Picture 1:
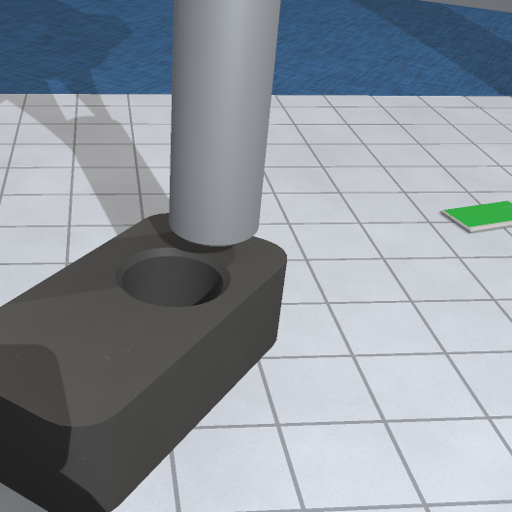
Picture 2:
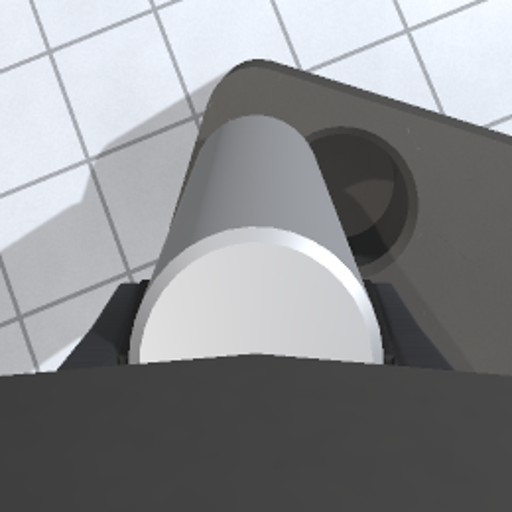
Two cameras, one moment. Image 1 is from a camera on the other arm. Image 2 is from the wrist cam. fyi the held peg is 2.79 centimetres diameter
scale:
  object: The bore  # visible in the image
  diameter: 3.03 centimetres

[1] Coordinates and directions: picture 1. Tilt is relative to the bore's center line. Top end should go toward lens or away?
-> away
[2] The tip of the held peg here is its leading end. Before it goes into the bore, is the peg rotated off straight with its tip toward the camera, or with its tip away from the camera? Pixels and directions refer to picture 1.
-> It's rotated with its tip away from the camera.
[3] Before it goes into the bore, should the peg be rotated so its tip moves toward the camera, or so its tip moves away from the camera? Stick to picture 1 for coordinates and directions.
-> It should be rotated so its tip moves toward the camera.
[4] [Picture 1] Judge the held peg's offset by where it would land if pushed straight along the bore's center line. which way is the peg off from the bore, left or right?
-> right
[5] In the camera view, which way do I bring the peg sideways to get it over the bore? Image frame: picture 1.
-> To the left
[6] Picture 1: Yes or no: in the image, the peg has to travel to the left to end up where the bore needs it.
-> Yes
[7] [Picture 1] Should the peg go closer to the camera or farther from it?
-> Closer
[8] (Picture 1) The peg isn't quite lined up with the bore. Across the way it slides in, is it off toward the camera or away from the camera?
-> away
